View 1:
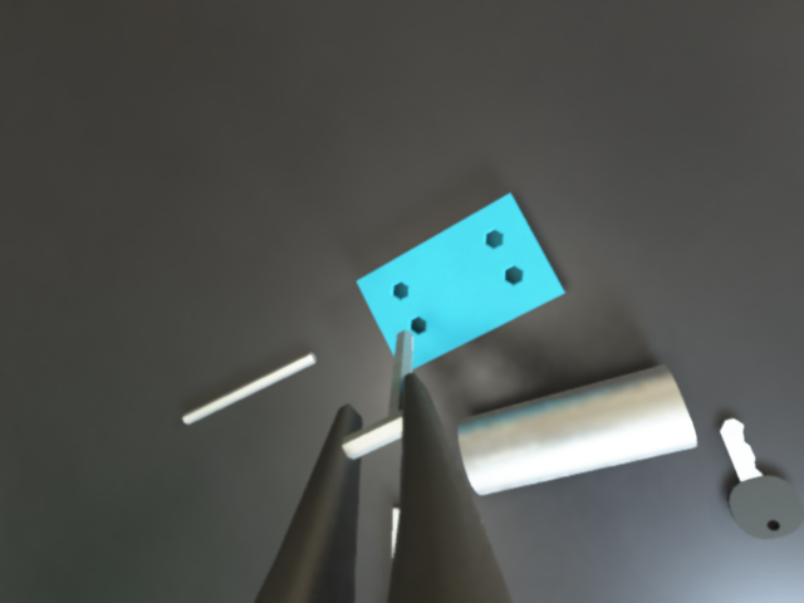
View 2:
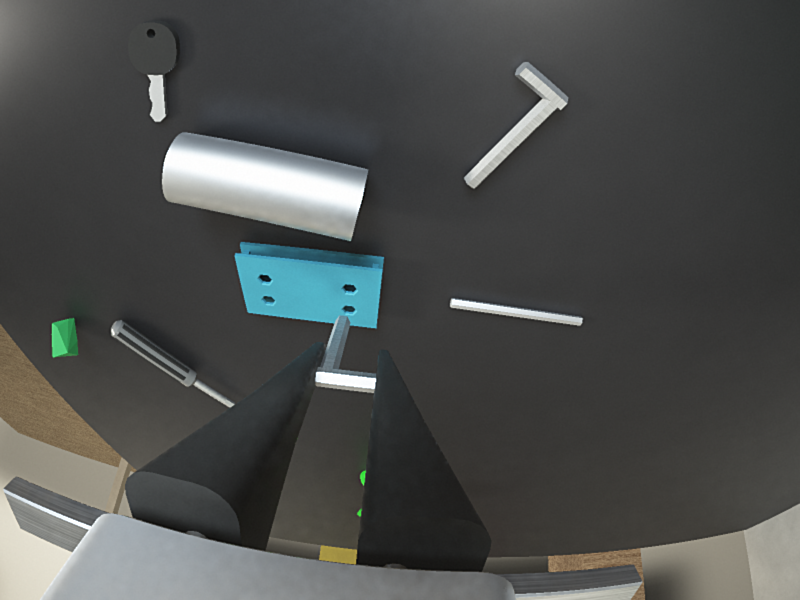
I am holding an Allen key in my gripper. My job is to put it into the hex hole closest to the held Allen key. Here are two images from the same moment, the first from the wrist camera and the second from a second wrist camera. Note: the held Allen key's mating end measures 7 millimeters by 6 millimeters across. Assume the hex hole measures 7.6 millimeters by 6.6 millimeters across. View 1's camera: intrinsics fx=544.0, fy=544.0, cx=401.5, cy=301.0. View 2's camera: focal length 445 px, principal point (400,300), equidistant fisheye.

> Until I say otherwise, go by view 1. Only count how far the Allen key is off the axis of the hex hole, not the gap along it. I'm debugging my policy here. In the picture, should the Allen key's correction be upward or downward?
Upward

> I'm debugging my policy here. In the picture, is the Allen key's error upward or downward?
Downward

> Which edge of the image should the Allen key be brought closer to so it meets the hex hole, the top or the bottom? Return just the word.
top

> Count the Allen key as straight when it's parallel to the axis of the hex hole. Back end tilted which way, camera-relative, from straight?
Toward the camera.

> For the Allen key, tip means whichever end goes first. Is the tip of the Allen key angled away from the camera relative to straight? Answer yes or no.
yes

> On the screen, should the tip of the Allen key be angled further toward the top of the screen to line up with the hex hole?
No

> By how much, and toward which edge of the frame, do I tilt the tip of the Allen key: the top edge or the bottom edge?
27° toward the bottom edge

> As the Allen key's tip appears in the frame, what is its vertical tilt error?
Tip tilted up
